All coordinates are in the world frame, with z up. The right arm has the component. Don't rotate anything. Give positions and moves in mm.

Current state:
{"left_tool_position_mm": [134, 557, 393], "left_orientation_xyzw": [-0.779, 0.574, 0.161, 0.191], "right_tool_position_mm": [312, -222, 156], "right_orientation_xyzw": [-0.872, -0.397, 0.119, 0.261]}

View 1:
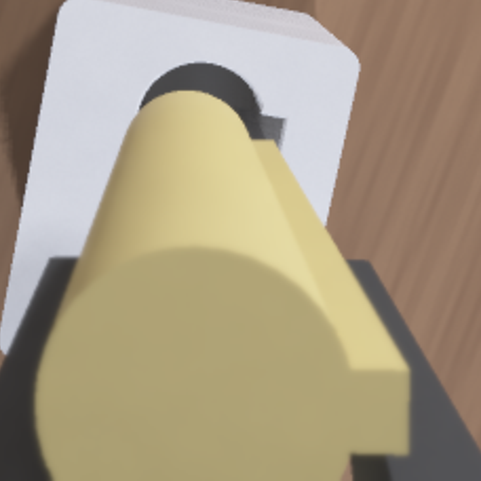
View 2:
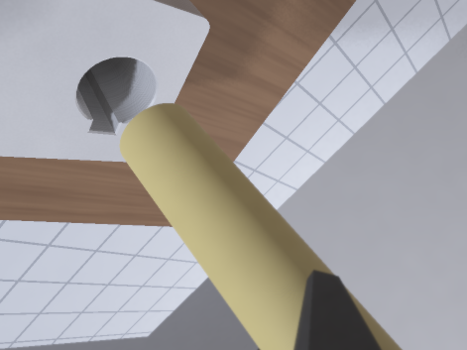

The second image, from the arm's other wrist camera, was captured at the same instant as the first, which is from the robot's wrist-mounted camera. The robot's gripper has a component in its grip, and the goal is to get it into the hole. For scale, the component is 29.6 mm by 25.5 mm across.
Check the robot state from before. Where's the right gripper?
[312, -222, 156]
